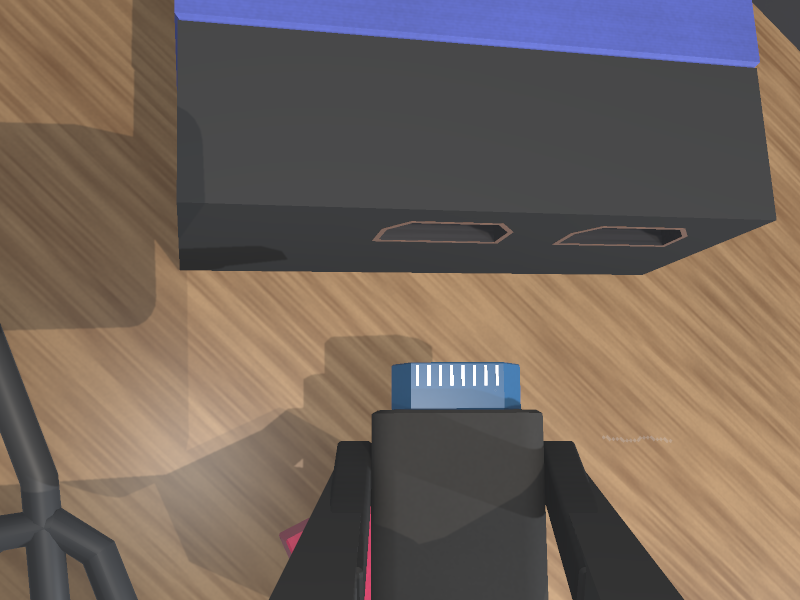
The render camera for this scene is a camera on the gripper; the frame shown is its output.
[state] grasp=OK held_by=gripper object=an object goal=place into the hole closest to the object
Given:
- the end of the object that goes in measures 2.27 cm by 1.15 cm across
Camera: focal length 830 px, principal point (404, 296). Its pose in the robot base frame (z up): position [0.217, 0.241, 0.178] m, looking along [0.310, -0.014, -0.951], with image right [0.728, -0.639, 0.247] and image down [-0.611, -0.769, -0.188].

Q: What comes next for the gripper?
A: Tilt the object's tail end 2° right, pivoting on its tip. Roll it 14° clockwise, as seen from its tail end. Move the object 1 mm away from the camera. Then guide it straight in.

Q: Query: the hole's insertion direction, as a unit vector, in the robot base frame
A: [0.62, 0.78, 0.00]

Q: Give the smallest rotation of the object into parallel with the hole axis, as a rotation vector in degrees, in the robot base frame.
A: [-1, 1, 2]
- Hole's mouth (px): (446, 232)
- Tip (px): (455, 364)
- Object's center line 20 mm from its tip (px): (456, 479)
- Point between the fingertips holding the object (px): (455, 459)
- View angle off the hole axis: 75°
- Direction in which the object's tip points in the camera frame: [0.00, -0.99, 0.17]
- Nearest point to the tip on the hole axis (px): (453, 365)
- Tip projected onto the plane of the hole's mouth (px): (447, 231)
